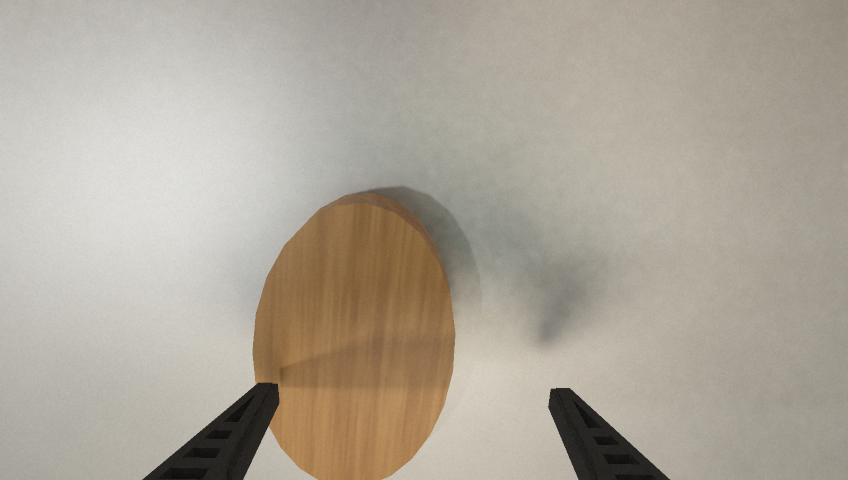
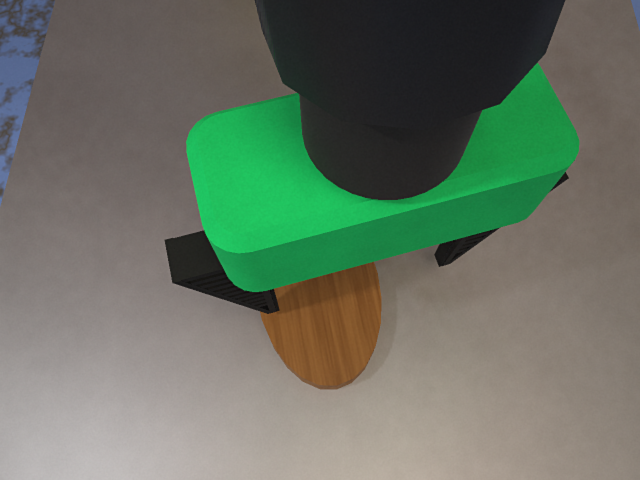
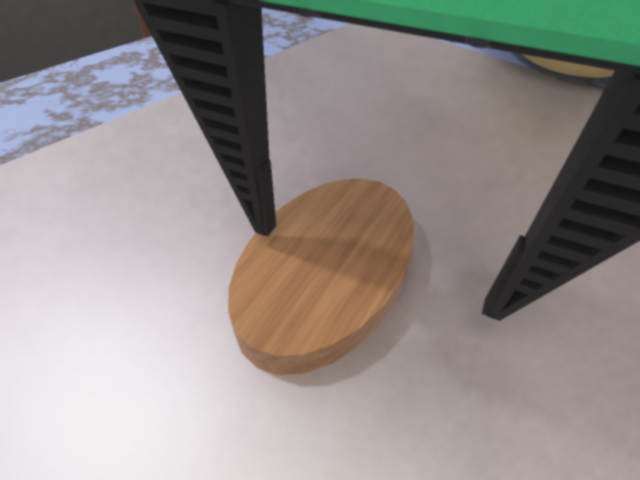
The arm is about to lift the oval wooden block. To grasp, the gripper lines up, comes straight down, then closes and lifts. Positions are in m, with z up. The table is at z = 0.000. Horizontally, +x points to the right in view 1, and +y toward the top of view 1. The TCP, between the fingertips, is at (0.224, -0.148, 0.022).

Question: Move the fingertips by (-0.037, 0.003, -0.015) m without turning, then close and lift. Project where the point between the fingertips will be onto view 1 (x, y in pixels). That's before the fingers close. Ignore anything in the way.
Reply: (309, 361)

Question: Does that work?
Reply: No
